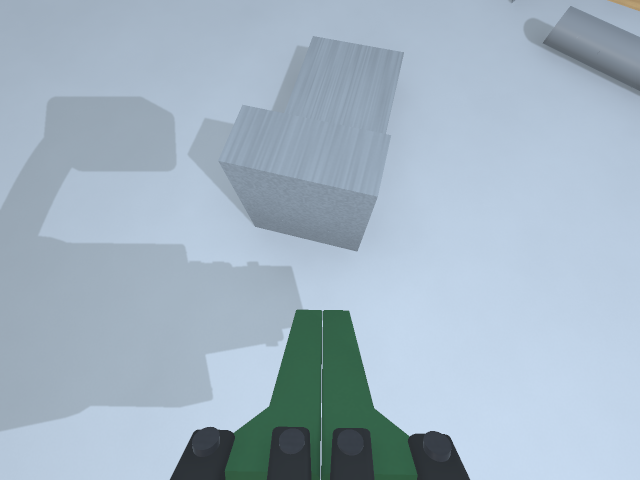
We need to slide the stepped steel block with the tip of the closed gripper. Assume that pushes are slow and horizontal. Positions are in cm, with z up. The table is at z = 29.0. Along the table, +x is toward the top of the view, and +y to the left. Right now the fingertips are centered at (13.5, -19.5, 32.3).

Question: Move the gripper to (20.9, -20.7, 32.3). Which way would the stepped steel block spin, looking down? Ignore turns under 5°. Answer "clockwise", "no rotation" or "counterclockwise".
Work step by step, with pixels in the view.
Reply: The push goes from (322, 338) to (347, 160).
In the view, it goes mostly up.
The center of mass is at (326, 146). Projected to the push's height, it's at (327, 126).
The push's line passes right of the center of mass.
Pushing up, right of the center of mass, turns it counterclockwise.
Answer: counterclockwise
